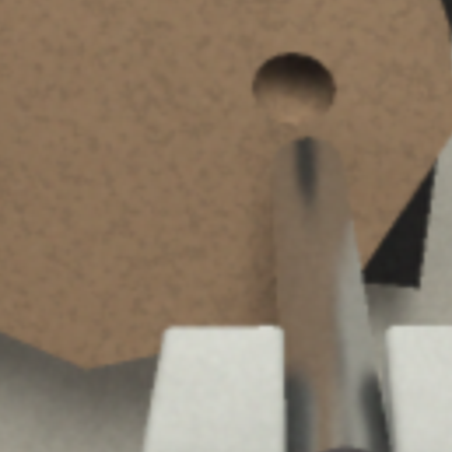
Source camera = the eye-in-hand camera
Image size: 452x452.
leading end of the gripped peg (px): [307, 170]
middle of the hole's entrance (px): [294, 88]
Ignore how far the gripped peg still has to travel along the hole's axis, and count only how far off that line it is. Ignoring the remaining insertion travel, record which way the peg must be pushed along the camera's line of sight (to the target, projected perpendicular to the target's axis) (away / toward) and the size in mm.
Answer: Toward, 7.4 mm
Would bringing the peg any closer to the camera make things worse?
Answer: No
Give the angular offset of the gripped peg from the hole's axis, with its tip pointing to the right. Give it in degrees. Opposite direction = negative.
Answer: -6
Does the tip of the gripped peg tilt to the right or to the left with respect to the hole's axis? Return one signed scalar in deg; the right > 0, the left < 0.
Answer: -6
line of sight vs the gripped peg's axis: 32°
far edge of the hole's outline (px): [290, 123]
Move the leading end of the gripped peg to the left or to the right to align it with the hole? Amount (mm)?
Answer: 1.9 mm left
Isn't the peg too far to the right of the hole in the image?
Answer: Yes
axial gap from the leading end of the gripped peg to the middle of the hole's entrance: 1.8 mm
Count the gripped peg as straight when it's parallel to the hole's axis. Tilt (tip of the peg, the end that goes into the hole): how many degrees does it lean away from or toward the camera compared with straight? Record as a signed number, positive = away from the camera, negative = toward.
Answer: 7°
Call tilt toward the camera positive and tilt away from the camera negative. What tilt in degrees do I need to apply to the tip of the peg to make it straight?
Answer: +7°
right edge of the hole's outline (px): [335, 92]
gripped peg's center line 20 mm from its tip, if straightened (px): [292, 344]
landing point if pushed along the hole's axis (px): [308, 158]
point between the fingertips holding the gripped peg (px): [333, 379]
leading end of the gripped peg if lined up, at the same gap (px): [292, 100]
